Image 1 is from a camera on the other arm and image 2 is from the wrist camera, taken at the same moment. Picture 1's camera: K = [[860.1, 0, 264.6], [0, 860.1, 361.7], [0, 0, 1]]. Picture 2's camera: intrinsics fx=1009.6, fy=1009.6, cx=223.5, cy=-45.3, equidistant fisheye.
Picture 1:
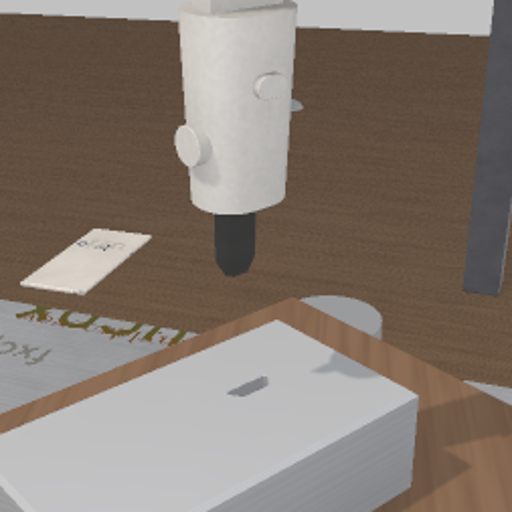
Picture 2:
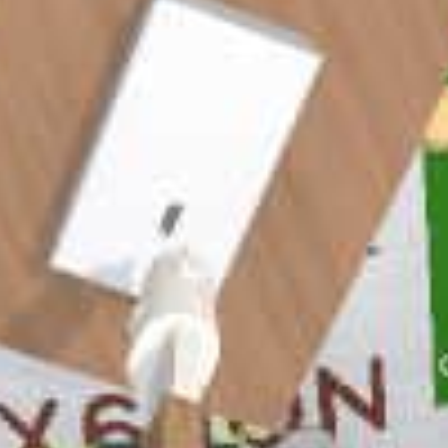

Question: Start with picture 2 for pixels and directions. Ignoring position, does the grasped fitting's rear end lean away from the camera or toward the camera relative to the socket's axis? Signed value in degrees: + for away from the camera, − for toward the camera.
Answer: -1
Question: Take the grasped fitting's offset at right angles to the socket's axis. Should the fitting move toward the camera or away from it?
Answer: away
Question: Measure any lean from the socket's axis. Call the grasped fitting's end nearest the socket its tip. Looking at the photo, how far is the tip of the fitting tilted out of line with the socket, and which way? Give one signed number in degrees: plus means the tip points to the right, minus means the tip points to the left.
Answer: 3°
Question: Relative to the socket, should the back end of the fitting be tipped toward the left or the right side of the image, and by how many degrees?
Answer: Toward the right side, 3 degrees
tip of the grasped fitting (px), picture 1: (238, 272)
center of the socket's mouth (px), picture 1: (250, 386)
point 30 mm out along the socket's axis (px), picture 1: (244, 183)
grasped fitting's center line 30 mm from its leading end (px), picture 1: (238, 32)
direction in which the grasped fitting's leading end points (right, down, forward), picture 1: [-0.02, 0.84, 0.55]
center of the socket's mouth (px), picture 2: (169, 219)
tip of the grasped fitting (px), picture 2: (176, 257)
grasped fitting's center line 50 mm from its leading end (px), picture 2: (171, 432)
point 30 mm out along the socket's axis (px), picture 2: (176, 298)
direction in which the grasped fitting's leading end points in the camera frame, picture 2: [-0.03, -0.12, 0.99]
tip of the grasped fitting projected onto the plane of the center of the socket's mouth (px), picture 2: (172, 213)
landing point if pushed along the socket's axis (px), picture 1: (243, 390)
